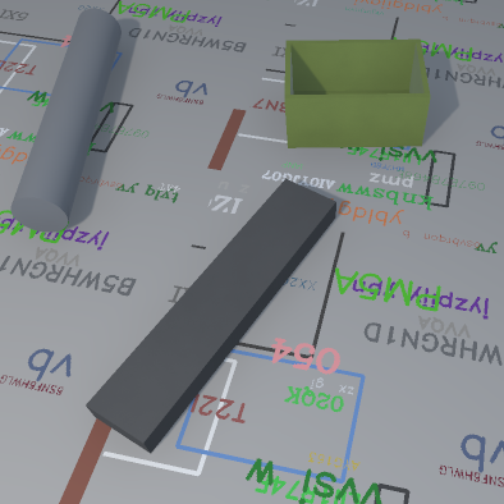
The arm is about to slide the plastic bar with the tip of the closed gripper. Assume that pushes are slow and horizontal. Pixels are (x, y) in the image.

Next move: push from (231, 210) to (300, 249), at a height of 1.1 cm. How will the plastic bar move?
It slides, and turns clockwise by about 25° (seen from above).
